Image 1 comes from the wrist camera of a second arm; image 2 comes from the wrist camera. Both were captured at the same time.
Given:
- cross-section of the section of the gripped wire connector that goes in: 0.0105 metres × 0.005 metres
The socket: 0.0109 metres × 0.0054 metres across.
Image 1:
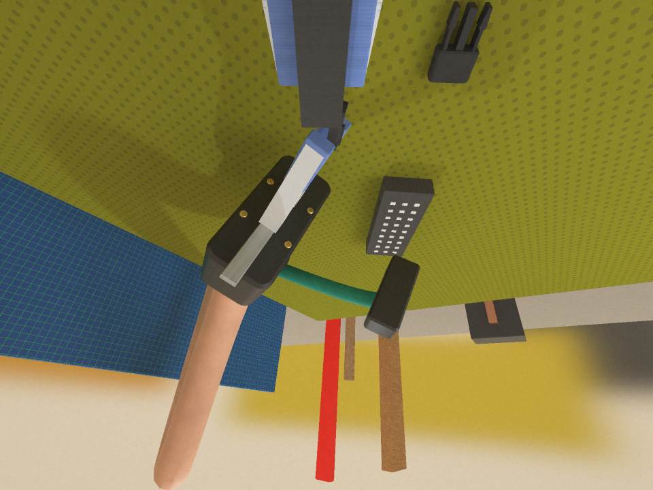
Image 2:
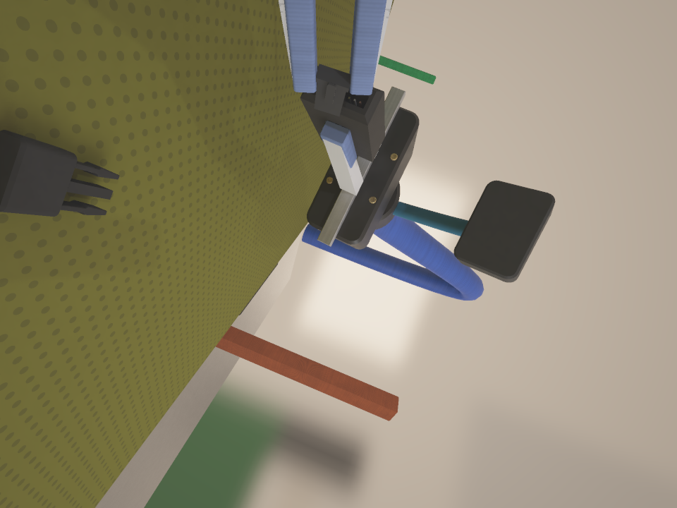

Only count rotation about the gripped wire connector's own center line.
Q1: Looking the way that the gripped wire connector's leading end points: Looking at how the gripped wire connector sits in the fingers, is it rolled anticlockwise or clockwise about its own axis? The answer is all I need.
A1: Clockwise
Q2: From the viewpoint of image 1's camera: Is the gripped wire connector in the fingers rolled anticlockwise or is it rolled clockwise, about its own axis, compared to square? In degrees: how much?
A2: Anticlockwise, 12°
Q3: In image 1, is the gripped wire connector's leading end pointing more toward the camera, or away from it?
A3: Toward
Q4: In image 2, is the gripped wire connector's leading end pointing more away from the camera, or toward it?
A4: Away
